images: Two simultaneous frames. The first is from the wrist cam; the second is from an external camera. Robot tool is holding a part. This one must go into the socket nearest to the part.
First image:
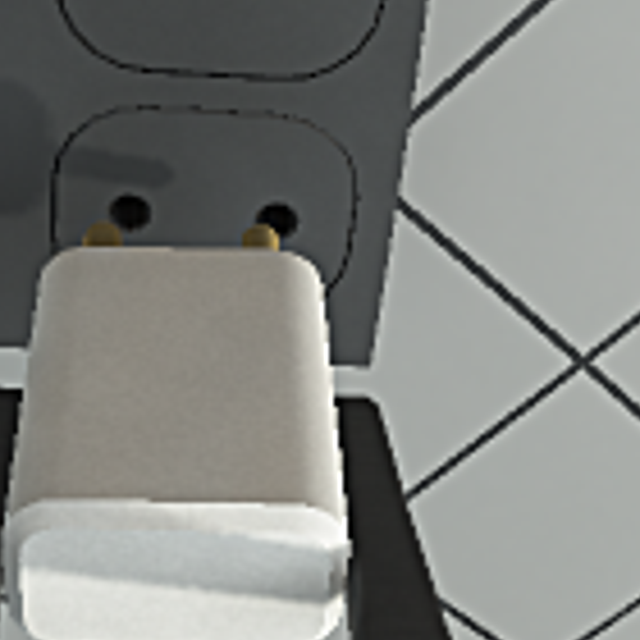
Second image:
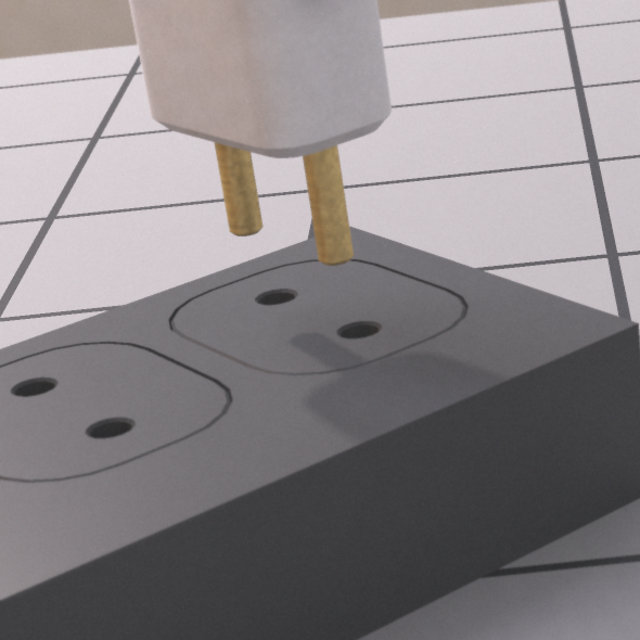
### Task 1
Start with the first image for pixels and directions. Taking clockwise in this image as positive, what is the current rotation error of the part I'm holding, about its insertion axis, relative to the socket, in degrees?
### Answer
-2°

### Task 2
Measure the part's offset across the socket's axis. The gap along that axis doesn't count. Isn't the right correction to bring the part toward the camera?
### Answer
No

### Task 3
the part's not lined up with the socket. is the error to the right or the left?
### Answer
to the left
